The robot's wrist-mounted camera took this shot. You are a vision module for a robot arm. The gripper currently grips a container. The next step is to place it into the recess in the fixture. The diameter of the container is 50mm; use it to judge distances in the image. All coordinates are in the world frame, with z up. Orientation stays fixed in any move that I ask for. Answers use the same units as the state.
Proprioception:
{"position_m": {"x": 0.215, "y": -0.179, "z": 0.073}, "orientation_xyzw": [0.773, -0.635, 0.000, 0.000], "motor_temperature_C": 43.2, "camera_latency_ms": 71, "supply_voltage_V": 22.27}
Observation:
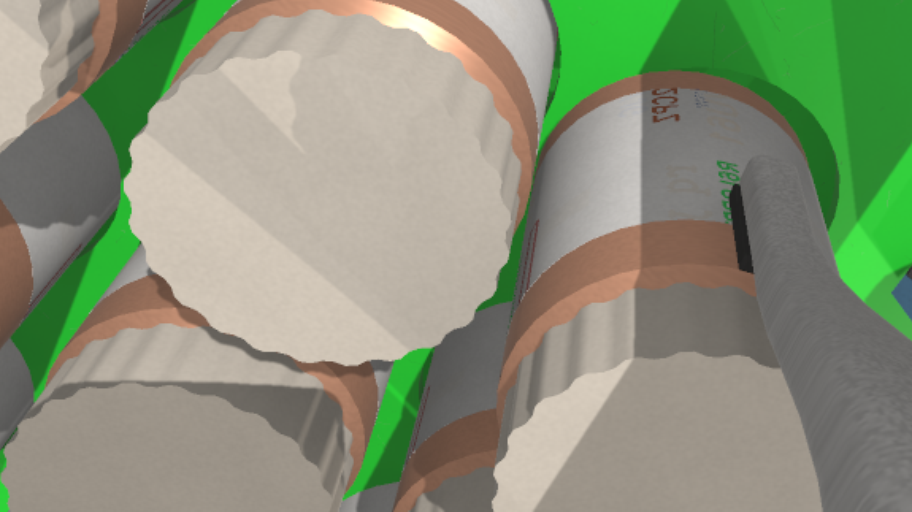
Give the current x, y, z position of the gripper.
{"x": 0.215, "y": -0.179, "z": 0.073}
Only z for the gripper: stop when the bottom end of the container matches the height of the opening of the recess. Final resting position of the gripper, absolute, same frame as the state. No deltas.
{"x": 0.215, "y": -0.179, "z": 0.073}
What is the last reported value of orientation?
[0.773, -0.635, 0.000, 0.000]
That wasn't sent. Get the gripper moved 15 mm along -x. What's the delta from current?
{"x": -0.015, "y": 0.000, "z": 0.000}
